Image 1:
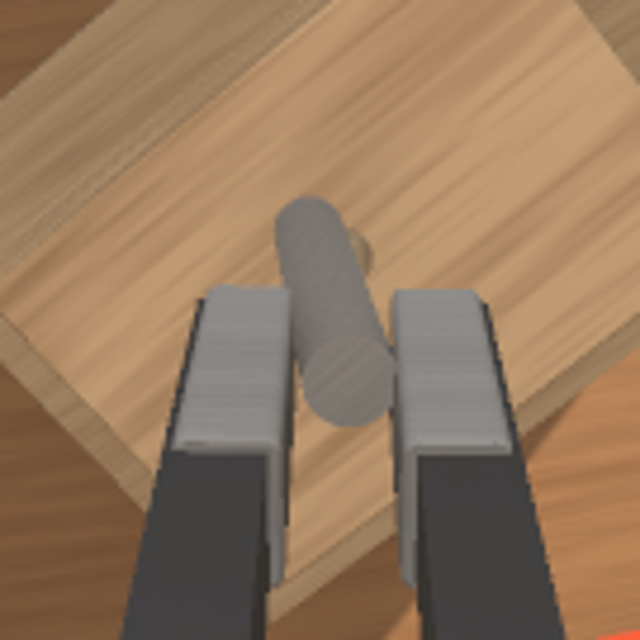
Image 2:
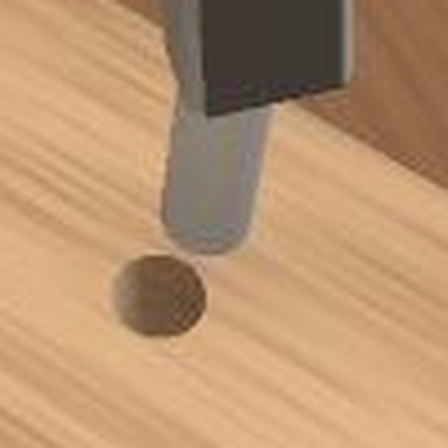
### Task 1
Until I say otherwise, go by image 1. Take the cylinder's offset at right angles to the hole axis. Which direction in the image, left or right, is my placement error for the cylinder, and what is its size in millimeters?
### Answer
Left, 4.1 mm
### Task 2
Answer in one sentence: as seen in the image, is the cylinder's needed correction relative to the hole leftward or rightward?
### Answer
Its needed correction is rightward.
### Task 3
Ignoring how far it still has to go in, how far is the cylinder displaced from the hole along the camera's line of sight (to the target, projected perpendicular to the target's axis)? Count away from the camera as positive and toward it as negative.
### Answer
-6.9 mm
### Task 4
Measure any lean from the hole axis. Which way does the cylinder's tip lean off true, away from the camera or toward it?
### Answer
Away
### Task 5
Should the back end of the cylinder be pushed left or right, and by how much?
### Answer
Left, 4°
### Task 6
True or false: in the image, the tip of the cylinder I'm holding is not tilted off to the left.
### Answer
False
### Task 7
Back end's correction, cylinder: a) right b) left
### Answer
b
